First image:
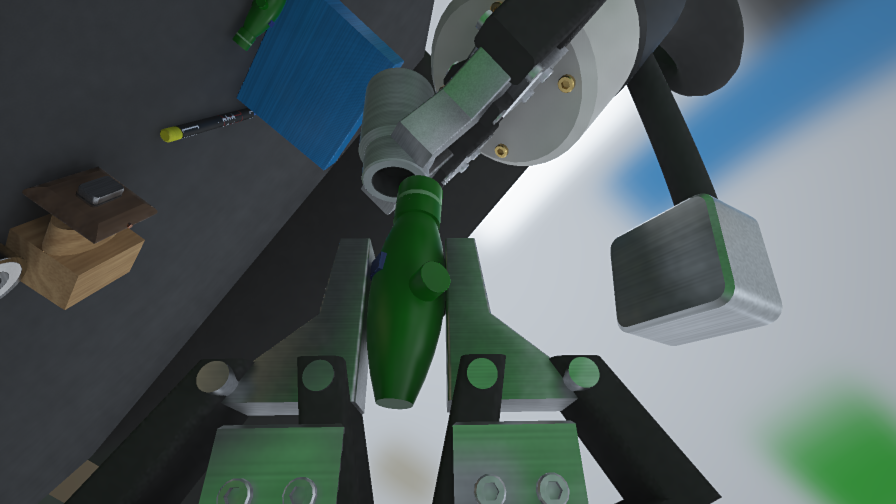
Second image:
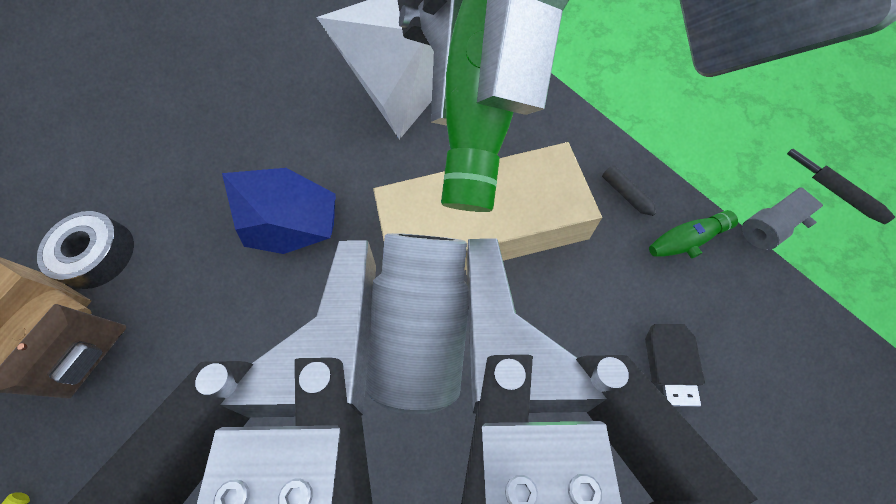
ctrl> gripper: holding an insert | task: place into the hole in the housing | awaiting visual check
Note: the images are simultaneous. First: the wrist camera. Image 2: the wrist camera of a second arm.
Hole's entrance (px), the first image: [395, 182]
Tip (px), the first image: [420, 190]
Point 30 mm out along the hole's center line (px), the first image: [388, 298]
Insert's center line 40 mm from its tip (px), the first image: [398, 366]
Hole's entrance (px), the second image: [426, 237]
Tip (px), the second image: [466, 207]
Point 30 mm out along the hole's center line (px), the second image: [440, 78]
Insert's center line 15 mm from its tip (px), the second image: [477, 127]
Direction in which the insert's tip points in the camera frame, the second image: [-0.13, 0.99, -0.02]
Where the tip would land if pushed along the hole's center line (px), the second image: [463, 241]
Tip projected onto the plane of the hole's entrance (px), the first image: [421, 169]
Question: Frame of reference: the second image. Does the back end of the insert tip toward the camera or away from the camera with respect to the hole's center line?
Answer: Away
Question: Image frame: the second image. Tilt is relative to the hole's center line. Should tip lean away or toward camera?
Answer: away
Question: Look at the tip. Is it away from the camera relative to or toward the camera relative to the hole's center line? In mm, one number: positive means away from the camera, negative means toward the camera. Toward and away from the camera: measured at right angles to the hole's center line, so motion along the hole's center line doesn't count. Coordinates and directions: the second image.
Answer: -4
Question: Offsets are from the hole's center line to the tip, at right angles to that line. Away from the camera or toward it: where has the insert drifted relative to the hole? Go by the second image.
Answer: Toward it
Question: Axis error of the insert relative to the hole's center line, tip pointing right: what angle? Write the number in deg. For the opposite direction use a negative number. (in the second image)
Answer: -2
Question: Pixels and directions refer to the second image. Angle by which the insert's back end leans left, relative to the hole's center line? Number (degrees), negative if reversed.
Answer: -2
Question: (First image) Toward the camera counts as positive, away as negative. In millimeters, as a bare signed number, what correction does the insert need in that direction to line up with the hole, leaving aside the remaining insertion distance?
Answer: -5
